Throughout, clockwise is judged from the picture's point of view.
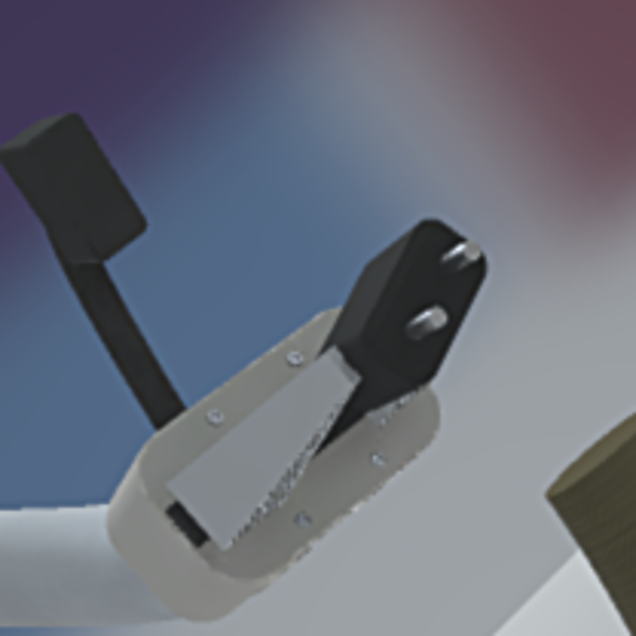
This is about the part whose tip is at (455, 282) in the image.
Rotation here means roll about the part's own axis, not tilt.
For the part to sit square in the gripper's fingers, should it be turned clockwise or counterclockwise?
clockwise

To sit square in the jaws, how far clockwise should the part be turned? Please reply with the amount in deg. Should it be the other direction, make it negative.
+23

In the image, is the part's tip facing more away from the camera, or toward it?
toward
